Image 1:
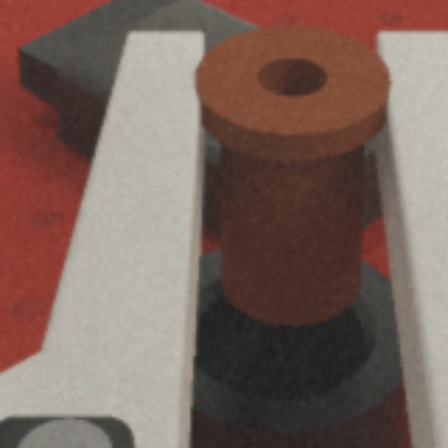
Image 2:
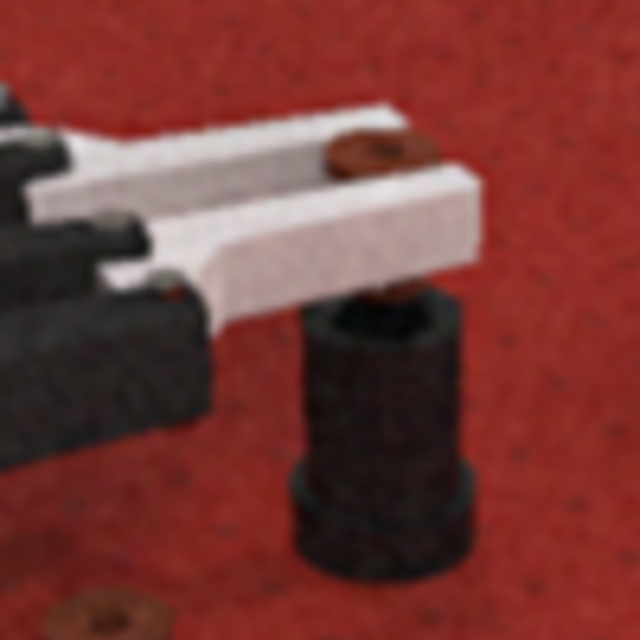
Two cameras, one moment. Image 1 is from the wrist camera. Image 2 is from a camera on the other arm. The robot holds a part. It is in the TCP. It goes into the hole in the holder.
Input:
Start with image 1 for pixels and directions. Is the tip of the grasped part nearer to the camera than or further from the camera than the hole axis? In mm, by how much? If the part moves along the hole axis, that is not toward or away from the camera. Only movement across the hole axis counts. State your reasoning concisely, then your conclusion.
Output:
Image 1: lower end at [291, 276], hole at [279, 327]
Image 2: lower end at [383, 281], hole at [381, 312]
Let g be the gap along the axis, d the offset away from image 1's camera, and s the offset to the right in image 1
s ≈ 0.8 mm
In image 1 it looks 3.4 mm out along the axis: 0.77 g + 0.64 d = 3.4
In image 2 it looks 0.2 mm across the axis (right is positive): 0.91 d + 0.42 s = 0.2
Solving: g = 4.5 mm, d = -0.1 mm
=> 0.1 mm nearer
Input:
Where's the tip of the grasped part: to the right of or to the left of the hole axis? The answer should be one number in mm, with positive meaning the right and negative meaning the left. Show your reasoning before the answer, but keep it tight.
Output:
Lower end at [291, 276], hole at [279, 327]
Gap along the axis ≈ 4.6 mm
Pushed straight in, it lands at [290, 328]
Its miss has a component of 11.0 px to the right
Scale that way ≈ 13.53 px/mm
Offset = 11.0 / 13.53 = 0.8 mm
=> 0.8
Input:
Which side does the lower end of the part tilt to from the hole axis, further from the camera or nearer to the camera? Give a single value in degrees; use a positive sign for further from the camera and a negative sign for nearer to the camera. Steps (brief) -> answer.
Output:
If it were straight, the part would be seen about 52° from end-on
It's seen about 52° from end-on
Its rear end leans 52 - 52 = 0°
=> 0
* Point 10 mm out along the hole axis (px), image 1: [280, 211]
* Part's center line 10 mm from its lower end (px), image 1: [292, 157]
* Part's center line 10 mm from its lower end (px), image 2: [382, 203]
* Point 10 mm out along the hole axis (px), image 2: [380, 236]
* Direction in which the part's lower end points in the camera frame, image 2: [-0.05, 0.77, 0.63]
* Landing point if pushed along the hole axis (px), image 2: [383, 315]
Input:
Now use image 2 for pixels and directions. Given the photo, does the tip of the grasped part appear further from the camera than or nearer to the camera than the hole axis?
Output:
Nearer
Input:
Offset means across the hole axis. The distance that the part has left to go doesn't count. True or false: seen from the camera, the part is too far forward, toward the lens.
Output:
True
